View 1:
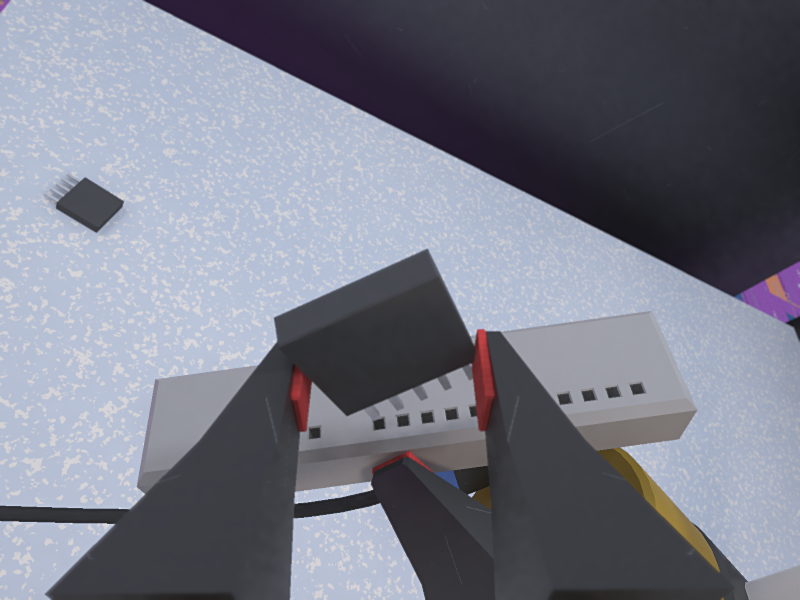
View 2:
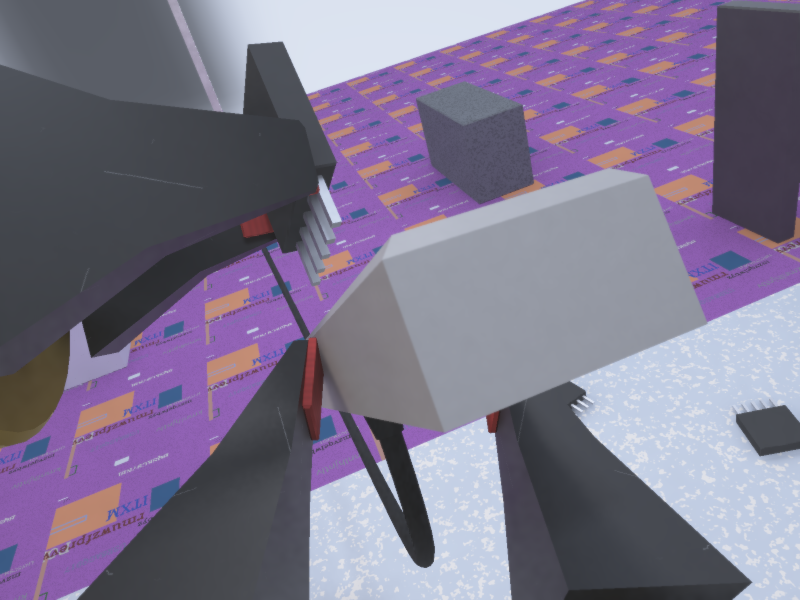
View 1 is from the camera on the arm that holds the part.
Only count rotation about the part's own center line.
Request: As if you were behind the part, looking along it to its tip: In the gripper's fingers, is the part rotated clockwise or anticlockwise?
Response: anticlockwise
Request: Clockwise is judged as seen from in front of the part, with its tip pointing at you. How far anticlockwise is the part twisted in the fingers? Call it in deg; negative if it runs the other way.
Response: -15
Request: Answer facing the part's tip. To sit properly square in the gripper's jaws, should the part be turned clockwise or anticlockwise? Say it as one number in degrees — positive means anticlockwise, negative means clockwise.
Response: 15
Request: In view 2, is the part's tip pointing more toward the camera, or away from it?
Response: toward
